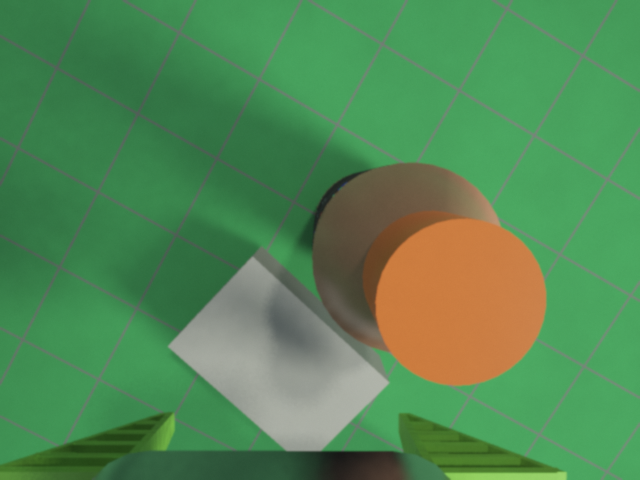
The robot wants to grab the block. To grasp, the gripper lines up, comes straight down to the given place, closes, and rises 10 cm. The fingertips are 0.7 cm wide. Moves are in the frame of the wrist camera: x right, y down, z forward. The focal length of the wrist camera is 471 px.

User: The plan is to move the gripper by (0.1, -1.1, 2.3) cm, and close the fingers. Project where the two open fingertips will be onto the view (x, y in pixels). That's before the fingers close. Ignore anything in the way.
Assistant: (194, 373) and (392, 374)

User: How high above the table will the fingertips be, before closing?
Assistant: 3.5 cm

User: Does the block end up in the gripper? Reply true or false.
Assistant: false

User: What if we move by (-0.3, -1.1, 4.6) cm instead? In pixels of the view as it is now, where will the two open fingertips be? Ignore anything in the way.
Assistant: (199, 359) and (375, 360)

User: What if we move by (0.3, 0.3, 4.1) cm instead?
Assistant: (208, 392) and (389, 393)
